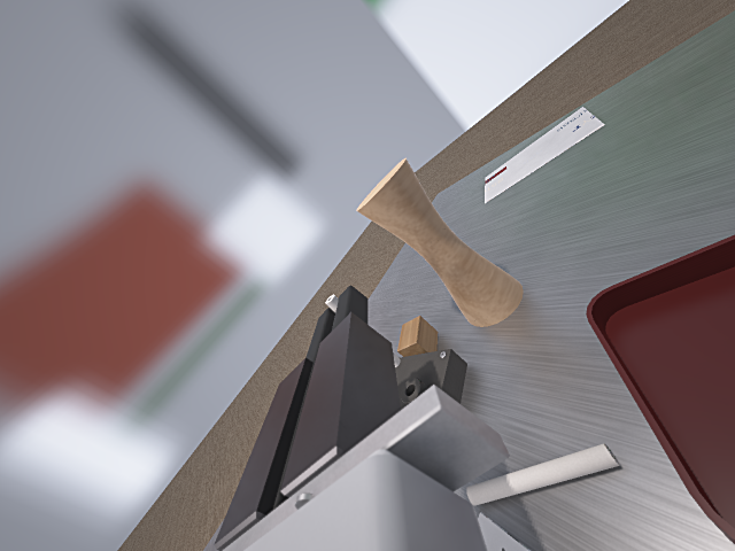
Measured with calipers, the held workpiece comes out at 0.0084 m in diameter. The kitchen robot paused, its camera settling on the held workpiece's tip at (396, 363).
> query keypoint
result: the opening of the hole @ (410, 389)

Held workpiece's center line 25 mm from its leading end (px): (374, 342)
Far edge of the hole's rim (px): (407, 387)
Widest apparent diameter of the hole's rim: 13 px
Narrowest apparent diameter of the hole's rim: 8 px
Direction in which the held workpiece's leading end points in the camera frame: [0.65, 0.70, 0.29]
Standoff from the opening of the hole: 20.9 mm
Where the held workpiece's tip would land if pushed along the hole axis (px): (414, 378)
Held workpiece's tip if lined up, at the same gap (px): (390, 374)
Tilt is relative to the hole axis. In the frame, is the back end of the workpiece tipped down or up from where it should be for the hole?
up
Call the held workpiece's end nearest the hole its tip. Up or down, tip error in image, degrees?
Down 4°
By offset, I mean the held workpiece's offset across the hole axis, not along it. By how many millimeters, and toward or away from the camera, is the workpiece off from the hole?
3.5 mm away from the camera.
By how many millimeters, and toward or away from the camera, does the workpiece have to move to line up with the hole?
3.5 mm toward the camera.
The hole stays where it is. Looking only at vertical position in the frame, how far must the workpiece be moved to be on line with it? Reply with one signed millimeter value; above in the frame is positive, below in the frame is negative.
-9.0 mm
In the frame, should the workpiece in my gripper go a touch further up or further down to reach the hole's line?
down
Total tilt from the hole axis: 5 degrees
